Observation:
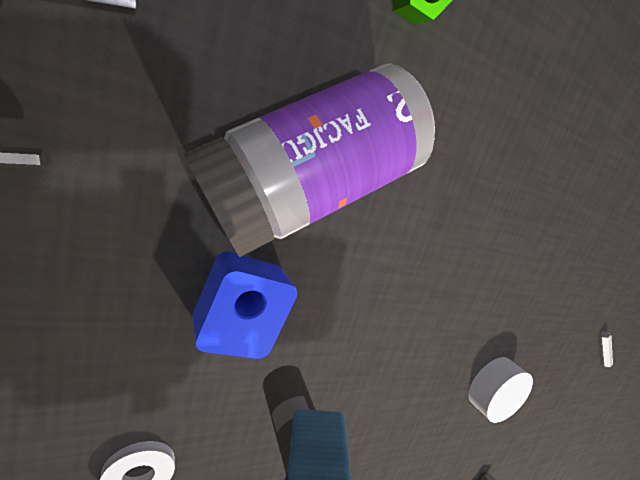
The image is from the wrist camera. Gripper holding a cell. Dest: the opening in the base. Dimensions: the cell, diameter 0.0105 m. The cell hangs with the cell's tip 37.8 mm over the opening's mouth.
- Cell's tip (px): [281, 378]
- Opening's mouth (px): [250, 304]
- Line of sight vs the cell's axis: 54°
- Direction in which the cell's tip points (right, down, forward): [-0.36, -0.48, 0.80]
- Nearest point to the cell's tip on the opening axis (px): [281, 378]
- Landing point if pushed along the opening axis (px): [250, 304]

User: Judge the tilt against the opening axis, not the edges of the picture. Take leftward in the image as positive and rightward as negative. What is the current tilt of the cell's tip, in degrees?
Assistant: -4°

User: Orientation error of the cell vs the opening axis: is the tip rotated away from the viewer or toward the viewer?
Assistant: Toward

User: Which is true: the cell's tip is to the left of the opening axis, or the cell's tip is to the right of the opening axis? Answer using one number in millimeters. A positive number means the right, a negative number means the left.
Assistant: 0.0
